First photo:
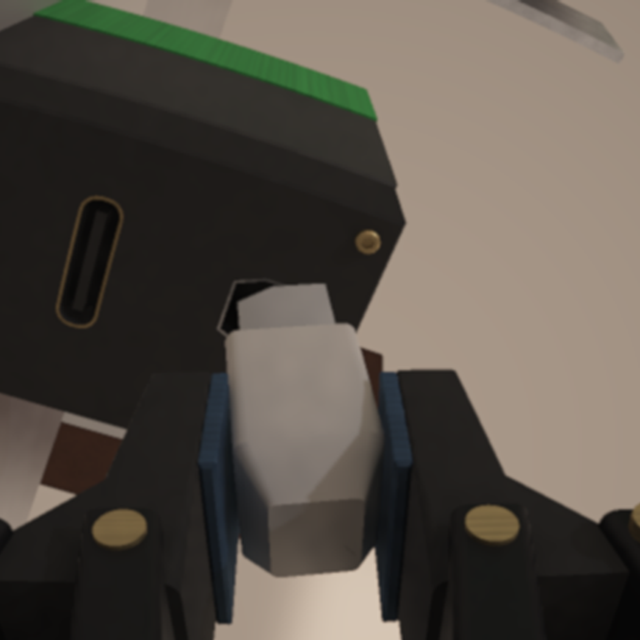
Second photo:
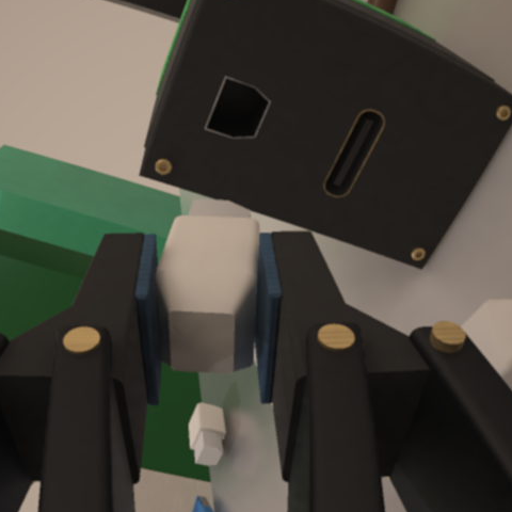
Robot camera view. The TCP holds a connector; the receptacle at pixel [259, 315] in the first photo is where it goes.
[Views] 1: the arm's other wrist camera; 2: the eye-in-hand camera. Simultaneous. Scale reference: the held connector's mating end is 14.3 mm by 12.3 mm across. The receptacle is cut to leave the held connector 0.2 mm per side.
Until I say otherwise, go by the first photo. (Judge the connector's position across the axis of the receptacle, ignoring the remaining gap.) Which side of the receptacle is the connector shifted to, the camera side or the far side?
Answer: The camera side, 15.9 mm.
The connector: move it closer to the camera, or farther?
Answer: Farther
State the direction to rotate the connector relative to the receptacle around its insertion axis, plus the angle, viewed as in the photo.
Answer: clockwise, 20.5°
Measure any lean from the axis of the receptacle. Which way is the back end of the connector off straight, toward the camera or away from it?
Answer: Away from the camera, by 4.9°.
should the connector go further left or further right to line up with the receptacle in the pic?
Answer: further left
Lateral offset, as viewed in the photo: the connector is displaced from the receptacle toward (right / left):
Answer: Right
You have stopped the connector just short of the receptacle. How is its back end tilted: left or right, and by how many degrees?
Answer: Right, 6.4°
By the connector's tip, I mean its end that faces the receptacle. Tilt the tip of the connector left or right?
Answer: Right
